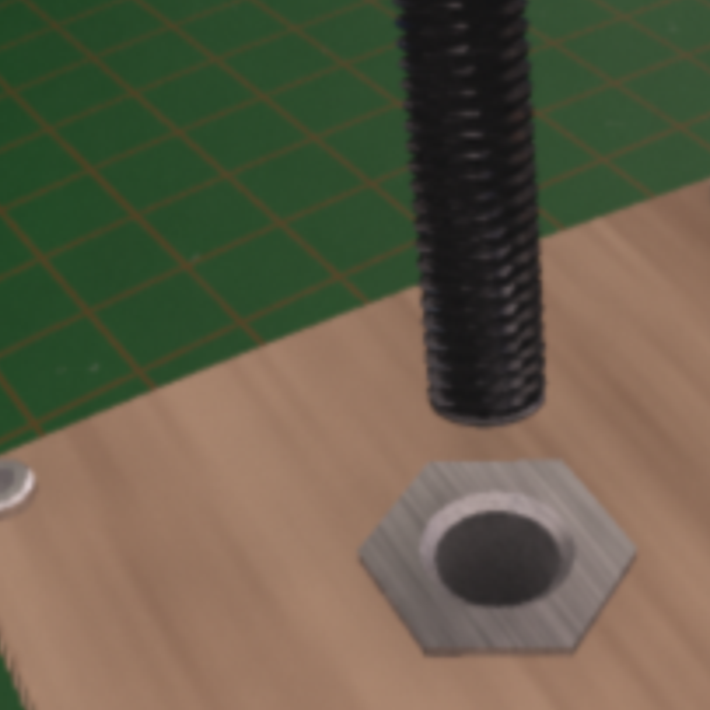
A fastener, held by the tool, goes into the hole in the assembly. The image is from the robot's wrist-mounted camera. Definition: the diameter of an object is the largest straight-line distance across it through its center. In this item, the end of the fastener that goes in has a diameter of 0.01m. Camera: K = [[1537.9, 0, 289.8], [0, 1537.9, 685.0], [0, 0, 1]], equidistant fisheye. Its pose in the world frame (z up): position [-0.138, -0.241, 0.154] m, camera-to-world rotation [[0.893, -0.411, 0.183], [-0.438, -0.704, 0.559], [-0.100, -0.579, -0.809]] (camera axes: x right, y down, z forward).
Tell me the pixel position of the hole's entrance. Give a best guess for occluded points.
(497, 549)
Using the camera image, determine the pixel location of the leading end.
(487, 400)
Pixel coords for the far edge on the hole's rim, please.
(497, 501)
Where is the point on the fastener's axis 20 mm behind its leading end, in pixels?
(473, 171)
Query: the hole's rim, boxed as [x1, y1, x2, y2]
[434, 502, 561, 598]
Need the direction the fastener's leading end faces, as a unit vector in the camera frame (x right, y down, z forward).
[0.12, 0.77, 0.62]
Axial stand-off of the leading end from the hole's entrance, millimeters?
9 mm
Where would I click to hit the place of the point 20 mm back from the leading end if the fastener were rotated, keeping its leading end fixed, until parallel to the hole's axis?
(484, 204)
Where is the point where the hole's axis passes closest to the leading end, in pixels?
(497, 472)
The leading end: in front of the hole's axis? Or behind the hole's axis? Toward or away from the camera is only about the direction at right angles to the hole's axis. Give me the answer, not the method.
behind
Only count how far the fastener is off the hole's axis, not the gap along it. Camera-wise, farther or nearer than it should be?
Farther
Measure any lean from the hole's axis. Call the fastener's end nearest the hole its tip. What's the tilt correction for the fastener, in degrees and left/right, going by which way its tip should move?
2° left
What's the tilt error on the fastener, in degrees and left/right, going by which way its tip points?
2° right
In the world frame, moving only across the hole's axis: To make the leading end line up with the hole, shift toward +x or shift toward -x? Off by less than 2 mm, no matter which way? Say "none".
-x
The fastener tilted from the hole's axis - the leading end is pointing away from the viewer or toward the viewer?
toward
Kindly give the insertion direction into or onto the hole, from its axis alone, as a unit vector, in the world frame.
[0.00, 0.00, -1.00]
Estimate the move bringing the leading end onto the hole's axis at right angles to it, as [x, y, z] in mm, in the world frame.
[-3.5, -7.4, 0.0]
